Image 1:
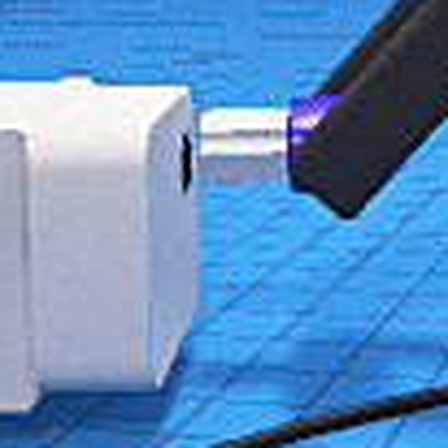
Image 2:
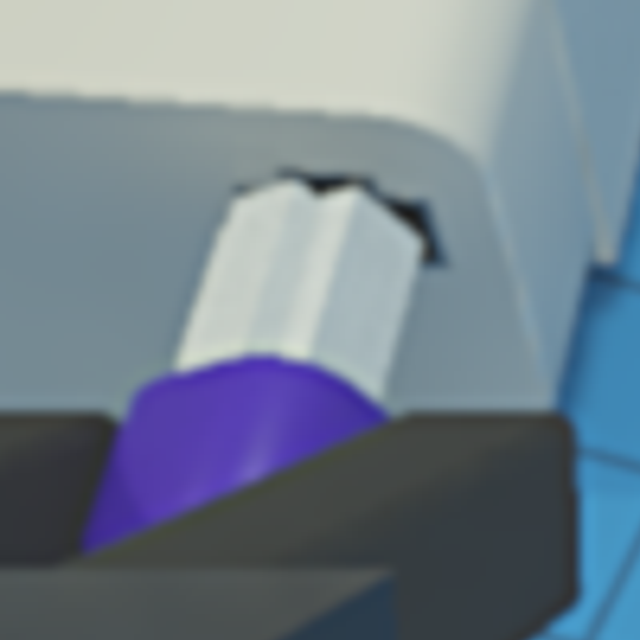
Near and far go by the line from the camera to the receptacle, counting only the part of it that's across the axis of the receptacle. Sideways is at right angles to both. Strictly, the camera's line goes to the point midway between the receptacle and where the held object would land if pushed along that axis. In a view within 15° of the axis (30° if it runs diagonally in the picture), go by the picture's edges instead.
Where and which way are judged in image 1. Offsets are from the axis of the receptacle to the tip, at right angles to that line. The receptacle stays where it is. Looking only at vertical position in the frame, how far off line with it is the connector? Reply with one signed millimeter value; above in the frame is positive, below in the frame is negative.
+3 mm
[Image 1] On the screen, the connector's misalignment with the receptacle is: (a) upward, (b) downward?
(a) upward
